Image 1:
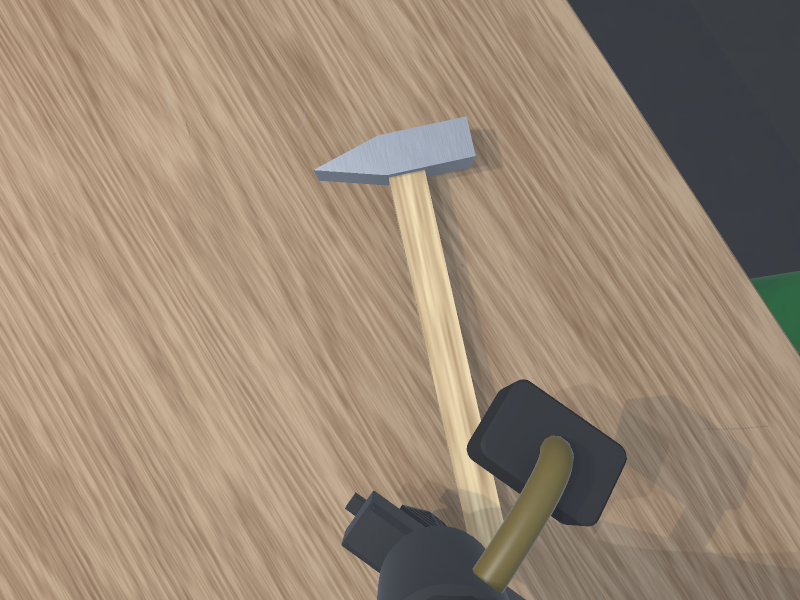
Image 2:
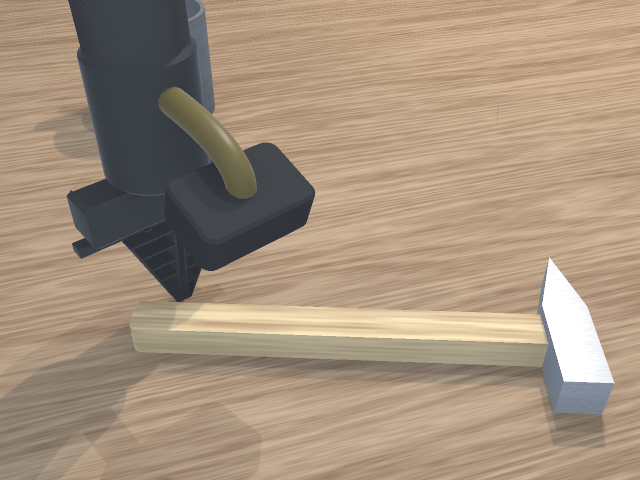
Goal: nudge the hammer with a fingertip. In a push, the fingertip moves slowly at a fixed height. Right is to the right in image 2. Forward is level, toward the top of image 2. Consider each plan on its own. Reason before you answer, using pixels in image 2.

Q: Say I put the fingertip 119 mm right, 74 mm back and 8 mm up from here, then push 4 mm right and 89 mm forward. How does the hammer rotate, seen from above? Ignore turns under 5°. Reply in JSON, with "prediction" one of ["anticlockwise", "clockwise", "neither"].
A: Center of mass: (534, 340)
Path: (377, 379) to (375, 270)
Looking along the push, its line passes 89 mm left of the center of mass.
Pushing on the left turns it clockwise.
Answer: {"prediction": "clockwise"}

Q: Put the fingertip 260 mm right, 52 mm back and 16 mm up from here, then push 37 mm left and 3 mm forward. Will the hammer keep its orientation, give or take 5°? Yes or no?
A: Center of mass: (534, 340)
Path: (632, 337) to (563, 333)
Looking along the push, its line passes 1 mm left of the center of mass.
That leaves almost no lever to turn it.
Answer: Yes
